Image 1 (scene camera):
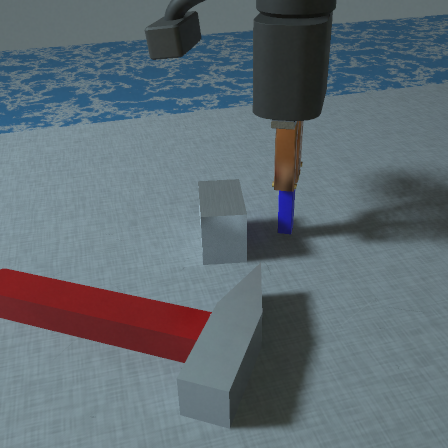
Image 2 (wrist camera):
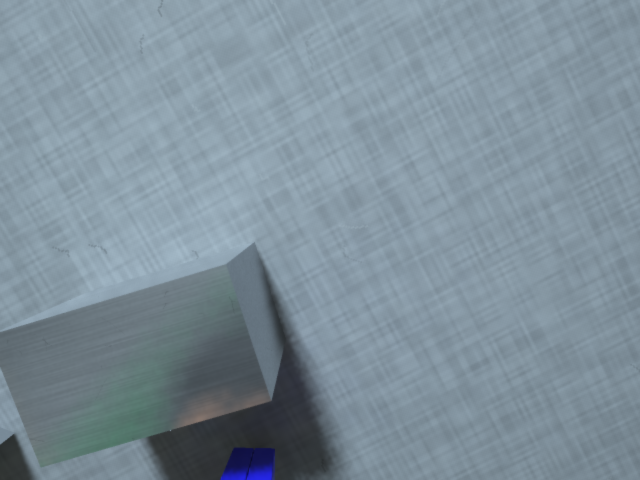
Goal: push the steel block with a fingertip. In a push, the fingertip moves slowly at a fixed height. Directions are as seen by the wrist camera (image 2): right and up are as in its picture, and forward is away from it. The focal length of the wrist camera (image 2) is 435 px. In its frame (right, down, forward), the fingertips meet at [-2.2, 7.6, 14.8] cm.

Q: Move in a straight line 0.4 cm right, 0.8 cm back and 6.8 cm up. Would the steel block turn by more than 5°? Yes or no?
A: Yes

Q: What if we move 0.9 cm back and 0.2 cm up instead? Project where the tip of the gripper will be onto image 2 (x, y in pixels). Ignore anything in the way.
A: [249, 472]
